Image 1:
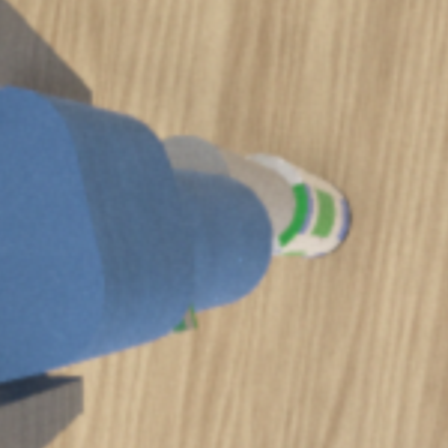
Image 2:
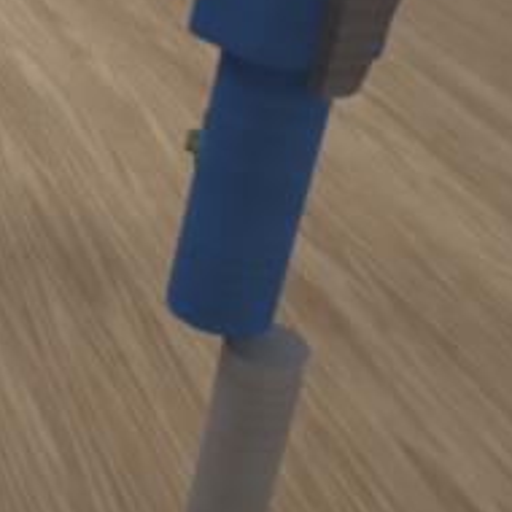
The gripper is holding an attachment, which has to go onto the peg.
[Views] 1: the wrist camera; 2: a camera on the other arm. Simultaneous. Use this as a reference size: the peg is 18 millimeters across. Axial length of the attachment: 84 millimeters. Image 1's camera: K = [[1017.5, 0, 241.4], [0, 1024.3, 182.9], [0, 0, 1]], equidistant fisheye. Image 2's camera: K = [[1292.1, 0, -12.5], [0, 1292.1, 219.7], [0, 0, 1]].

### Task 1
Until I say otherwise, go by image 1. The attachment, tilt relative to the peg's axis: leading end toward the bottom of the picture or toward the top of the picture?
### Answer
up
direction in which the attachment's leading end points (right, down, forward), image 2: [-0.13, 0.89, 0.44]
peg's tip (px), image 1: [182, 184]
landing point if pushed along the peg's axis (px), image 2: [216, 322]
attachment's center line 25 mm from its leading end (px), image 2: [245, 203]
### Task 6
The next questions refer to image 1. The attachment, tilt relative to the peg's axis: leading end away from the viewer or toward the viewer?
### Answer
toward
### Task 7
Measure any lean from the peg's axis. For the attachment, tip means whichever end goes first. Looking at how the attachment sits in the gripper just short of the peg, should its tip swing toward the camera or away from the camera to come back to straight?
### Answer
Its tip should swing 3° away from the camera.
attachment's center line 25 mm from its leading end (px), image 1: [156, 243]
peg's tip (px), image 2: [266, 343]
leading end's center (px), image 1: [210, 240]
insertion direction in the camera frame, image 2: [-0.09, 0.87, 0.49]
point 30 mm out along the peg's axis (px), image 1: [123, 169]
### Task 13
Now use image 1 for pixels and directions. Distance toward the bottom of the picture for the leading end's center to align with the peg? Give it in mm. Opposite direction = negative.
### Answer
-8.7
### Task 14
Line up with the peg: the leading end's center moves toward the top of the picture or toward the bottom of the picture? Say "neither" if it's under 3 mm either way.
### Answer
up
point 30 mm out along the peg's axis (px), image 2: [297, 218]
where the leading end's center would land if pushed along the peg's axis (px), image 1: [215, 240]
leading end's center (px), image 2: [218, 309]
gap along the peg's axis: 3.2 mm
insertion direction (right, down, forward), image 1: [0.24, 0.08, 0.97]
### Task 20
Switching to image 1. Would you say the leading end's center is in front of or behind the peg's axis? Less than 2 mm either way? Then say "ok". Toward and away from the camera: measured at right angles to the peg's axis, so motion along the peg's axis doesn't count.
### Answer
in front
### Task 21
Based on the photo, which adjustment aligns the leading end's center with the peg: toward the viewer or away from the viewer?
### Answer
away
